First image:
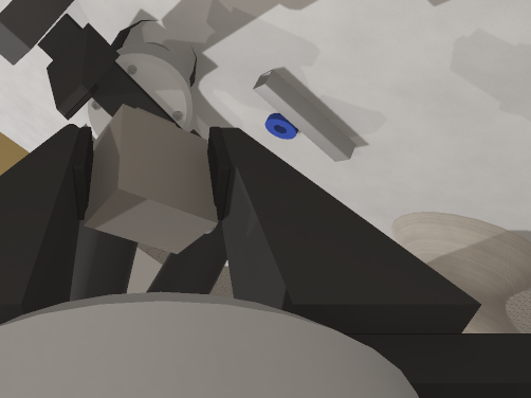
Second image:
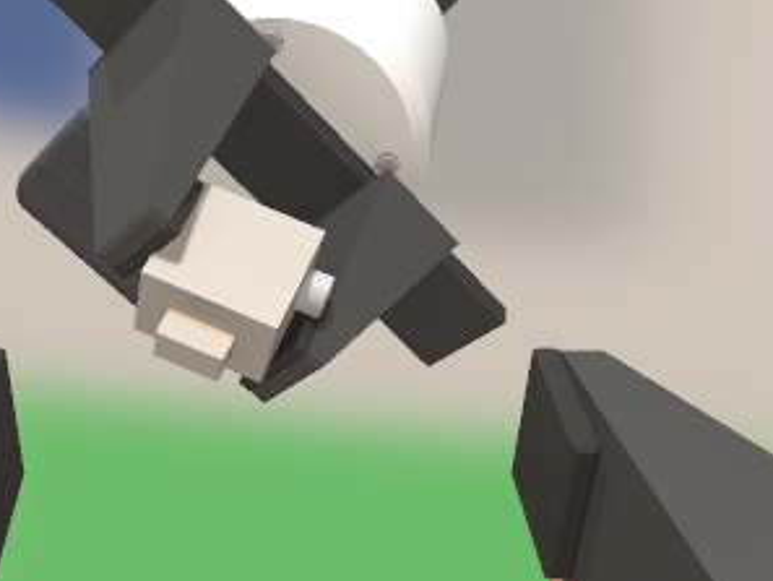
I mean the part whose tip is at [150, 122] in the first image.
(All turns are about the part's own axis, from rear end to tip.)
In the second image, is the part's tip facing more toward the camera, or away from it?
Toward
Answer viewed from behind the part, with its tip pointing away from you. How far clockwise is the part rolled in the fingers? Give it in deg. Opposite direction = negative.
30
